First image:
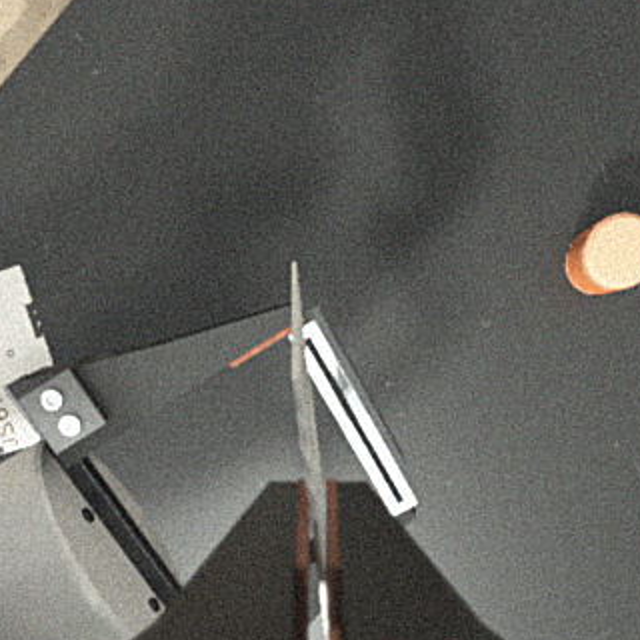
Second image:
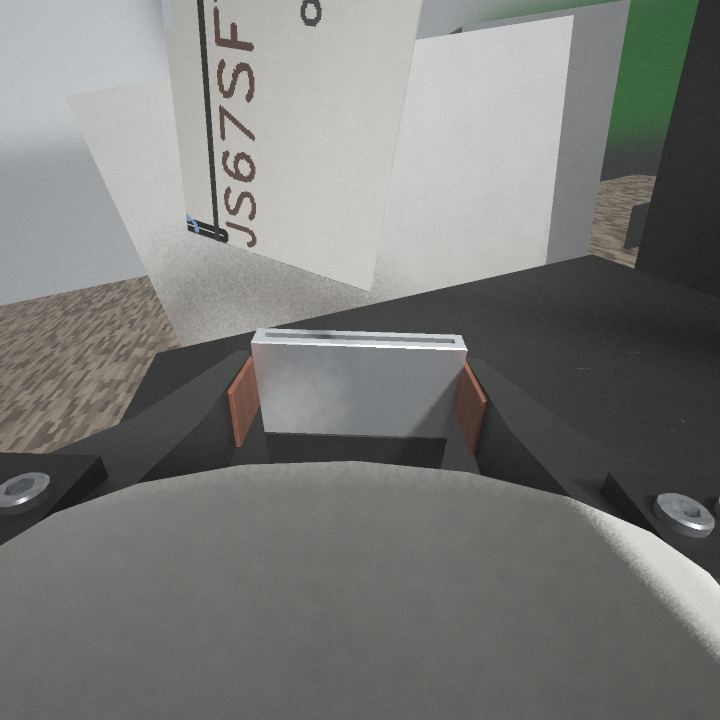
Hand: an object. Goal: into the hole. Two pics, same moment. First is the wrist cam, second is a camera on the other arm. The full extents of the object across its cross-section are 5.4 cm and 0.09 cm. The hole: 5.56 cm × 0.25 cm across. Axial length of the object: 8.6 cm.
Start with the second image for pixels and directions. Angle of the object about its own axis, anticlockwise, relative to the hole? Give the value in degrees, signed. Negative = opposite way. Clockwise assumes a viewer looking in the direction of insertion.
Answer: -24
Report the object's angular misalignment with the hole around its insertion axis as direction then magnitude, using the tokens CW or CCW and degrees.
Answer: CW 24
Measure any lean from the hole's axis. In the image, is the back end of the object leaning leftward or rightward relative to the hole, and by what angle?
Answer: Rightward, 7°
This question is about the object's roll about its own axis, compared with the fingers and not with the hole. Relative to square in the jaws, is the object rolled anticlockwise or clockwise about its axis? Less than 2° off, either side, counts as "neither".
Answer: Anticlockwise
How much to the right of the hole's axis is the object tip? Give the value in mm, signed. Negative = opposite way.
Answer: -22.5
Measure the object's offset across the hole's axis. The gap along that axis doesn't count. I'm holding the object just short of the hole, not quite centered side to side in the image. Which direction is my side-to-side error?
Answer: Leftward.
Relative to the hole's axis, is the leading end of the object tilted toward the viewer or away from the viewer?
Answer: Away
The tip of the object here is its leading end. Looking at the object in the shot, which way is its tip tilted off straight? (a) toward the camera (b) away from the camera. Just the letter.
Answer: b
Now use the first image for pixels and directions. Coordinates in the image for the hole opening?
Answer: (355, 423)
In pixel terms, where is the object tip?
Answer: (307, 375)
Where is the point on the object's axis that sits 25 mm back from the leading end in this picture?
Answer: (309, 410)
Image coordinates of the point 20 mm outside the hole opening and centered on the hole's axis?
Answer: (358, 443)
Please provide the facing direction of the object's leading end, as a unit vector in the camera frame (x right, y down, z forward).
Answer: [-0.01, -0.48, 0.88]
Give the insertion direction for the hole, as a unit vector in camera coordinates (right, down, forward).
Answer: [0.04, -0.38, 0.92]
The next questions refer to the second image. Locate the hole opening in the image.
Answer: (359, 337)
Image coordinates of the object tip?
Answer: (272, 259)
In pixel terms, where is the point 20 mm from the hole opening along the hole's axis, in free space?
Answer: (361, 272)
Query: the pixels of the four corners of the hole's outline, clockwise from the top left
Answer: (264, 332), (454, 338), (455, 343), (262, 336)
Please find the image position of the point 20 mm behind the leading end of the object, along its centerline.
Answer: (273, 172)
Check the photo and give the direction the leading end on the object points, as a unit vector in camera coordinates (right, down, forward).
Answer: [-0.15, 0.81, 0.57]
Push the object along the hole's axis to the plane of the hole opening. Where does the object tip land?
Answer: (281, 338)
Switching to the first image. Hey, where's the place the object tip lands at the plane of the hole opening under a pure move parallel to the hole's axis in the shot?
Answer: (310, 358)
